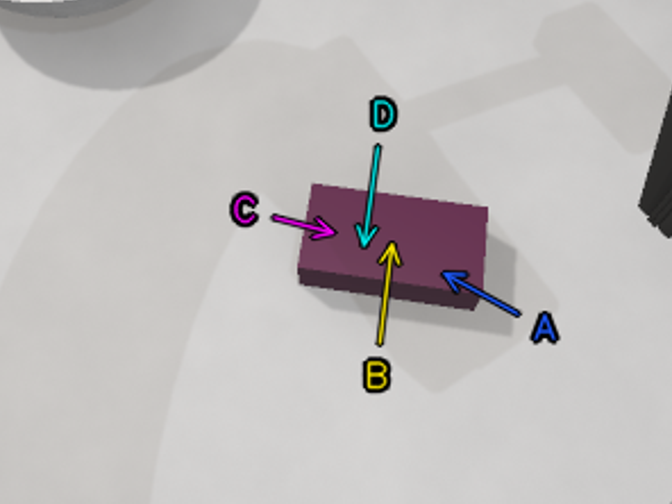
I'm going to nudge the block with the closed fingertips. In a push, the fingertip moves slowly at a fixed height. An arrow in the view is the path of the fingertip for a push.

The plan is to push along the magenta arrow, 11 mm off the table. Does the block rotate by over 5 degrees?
No
